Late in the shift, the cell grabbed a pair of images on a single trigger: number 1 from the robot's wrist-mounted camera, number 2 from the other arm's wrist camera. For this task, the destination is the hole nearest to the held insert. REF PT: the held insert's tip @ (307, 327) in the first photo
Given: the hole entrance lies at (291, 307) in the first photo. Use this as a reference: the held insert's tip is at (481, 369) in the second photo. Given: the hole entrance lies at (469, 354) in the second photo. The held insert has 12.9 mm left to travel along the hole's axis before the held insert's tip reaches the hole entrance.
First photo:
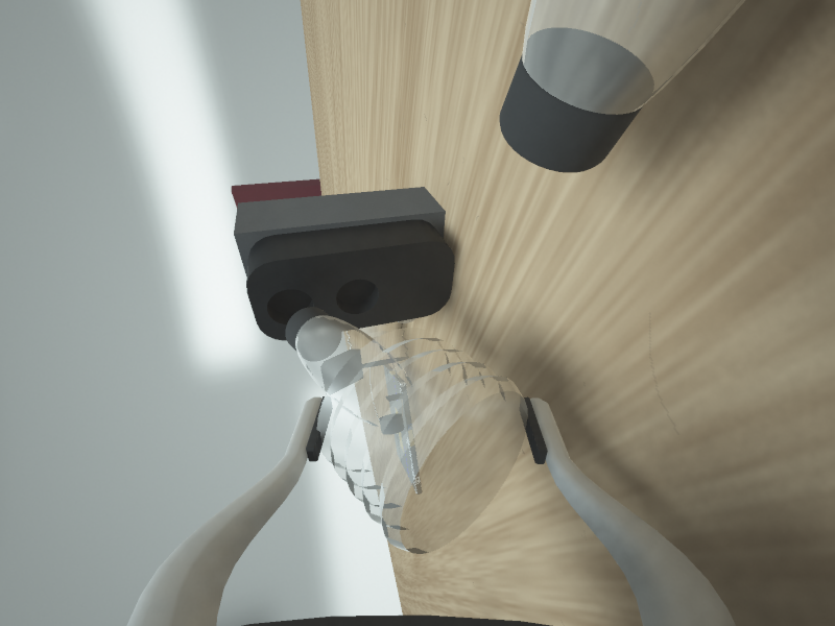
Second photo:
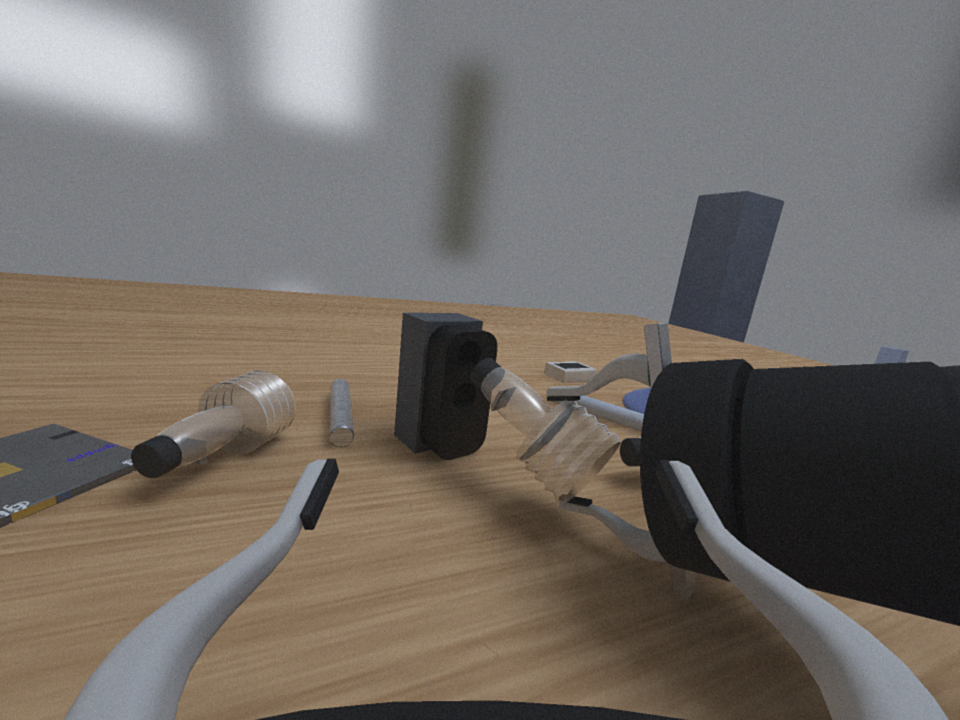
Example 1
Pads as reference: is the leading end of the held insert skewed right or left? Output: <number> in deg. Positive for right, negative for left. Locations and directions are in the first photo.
-41
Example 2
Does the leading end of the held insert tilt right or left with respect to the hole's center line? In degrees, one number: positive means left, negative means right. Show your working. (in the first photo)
Leading end at (307, 327)
50 mm back along its center line: (388, 398)
If it were straight, that would be at (322, 449)
The difference has a component of 69.5 px right
At about 3.77 px/mm, that's 69.5 / 3.77 = 18.4 mm
Its back end leans asin(18.4 / 50) = 22° that way, so its leading end points left
=> 22
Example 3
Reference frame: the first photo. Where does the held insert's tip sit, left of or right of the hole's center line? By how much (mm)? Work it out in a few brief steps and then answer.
Leading end at (307, 327), hole at (291, 307)
Gap along the axis ≈ 12.9 mm
Pushed straight in, it lands at (304, 306)
Its miss has a component of 13.5 px right
Scale that way ≈ 2.68 px/mm
Offset = 13.5 / 2.68 = 5.0 mm
=> 5.0 mm right
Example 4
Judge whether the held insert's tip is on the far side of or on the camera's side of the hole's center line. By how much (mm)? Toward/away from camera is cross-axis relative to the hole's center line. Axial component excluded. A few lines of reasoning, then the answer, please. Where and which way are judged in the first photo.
The first photo: leading end at (307, 327), hole at (291, 307)
The second photo: leading end at (481, 369), hole at (469, 354)
Let g be the gap along the axis, d the offset away from the first photo's camera, and s the offset to the right in the first photo
s ≈ 5.0 mm
In the first photo it looks 7.8 mm out along the axis: 0.61 g + 0.79 d - 0.02 s = 7.8
In the second photo it looks 9.5 mm out along the axis: 0.65 g - 0.73 d + 0.22 s = 9.5
Solving: g = 12.9 mm, d = 0.0 mm
=> 0.0 mm
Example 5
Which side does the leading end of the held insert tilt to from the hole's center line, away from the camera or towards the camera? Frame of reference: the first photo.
Away
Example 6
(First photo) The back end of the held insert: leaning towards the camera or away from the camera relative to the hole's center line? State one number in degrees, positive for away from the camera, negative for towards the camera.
-13
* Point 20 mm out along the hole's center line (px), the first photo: (293, 342)
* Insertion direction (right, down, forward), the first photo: [-0.29, -0.61, 0.74]
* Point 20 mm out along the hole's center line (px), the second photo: (491, 364)
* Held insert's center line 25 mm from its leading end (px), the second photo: (511, 397)
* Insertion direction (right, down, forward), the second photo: [-0.61, -0.27, 0.74]
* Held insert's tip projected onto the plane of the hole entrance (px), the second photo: (468, 362)
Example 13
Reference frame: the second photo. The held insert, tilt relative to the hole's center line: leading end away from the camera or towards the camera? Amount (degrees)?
19° towards
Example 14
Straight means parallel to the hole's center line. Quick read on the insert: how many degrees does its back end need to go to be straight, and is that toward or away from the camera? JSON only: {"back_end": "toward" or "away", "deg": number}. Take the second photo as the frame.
{"back_end": "toward", "deg": 19}
